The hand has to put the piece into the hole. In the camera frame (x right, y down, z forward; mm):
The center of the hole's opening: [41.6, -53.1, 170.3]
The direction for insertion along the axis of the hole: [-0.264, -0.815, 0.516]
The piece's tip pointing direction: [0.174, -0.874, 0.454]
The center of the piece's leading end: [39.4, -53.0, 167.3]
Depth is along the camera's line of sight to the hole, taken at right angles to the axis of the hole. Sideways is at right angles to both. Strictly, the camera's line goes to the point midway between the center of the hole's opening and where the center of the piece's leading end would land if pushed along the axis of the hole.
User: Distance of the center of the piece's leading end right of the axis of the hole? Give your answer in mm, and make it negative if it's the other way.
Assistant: -0.8
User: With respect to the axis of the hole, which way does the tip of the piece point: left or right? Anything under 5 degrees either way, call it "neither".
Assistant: right
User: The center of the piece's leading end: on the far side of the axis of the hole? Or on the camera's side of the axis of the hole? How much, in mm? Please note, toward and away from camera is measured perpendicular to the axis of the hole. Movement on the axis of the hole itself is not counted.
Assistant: camera's side, 3.5 mm
